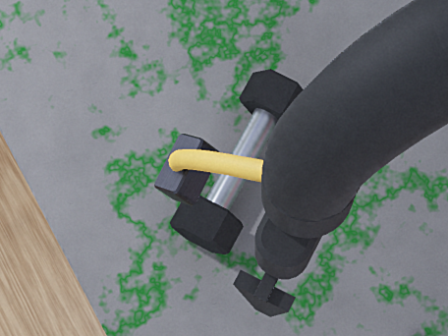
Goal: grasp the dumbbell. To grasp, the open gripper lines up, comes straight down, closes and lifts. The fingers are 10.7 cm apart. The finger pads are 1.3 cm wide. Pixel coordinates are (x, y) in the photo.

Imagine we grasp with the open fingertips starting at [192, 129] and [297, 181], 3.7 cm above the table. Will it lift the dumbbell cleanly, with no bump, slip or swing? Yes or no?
No
